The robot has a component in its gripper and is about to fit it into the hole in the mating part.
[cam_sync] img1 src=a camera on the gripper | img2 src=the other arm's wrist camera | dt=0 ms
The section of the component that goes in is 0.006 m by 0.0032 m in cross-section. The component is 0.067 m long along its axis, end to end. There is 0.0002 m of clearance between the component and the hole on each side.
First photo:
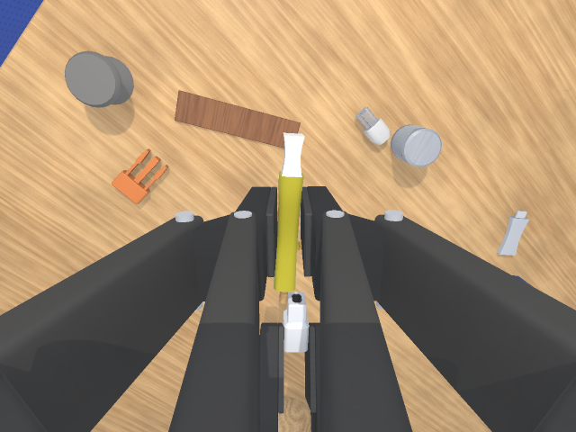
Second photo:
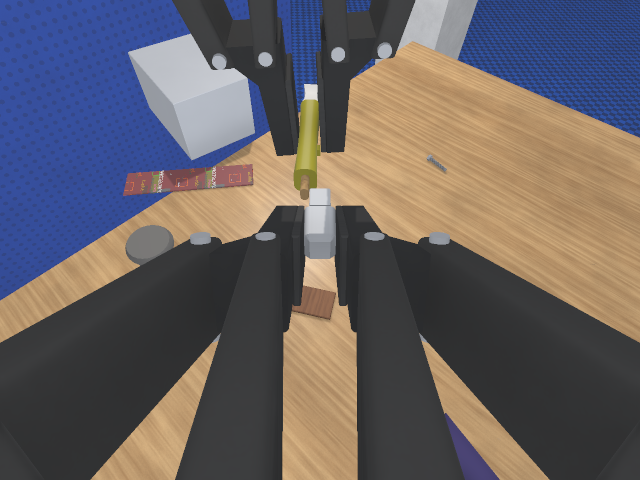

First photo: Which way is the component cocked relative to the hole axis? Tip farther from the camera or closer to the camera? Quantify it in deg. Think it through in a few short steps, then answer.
If it were straight, the component would be seen about 57° from end-on
It's seen about 57° from end-on
Its rear end leans 57 - 57 = 0°
Answer: 0°
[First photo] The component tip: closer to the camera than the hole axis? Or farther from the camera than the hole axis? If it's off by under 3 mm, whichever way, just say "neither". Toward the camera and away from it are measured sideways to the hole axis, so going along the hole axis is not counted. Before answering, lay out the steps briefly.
The first photo: tip at [283, 299], hole at [296, 298]
The second photo: tip at [304, 194], hole at [320, 197]
Let g be the gap along the axis, d the offset away from the first photo's camera, and s the offset to the right in the first photo
s ≈ -5.6 mm
In the first photo it looks -1.0 mm out along the axis: 0.84 g + 0.54 d + 0.01 s = -1.0
In the second photo it looks 1.2 mm out along the axis: 0.72 g - 0.69 d + 0.05 s = 1.2
Solving: g = 0.2 mm, d = -2.0 mm
Answer: neither
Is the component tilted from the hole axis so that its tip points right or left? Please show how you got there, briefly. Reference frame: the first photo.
Tip at [283, 299]
50 mm back along its center line: [290, 182]
If it were straight, that would be at [286, 182]
The difference has a component of 3.7 px right
At about 2.72 px/mm, that's 3.7 / 2.72 = 1.4 mm
Its rear end leans asin(1.4 / 50) = 2° that way, so its tip points left
Answer: left
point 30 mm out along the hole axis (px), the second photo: [320, 146]
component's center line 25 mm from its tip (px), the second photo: [307, 150]
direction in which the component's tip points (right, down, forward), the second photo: [-0.03, 0.79, -0.61]
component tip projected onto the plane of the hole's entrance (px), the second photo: [304, 195]
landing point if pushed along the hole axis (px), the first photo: [283, 300]
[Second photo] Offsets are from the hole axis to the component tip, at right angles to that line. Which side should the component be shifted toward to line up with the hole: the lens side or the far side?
the far side
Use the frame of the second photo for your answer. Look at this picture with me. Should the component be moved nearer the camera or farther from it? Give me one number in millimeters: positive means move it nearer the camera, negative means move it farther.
-1.3 mm
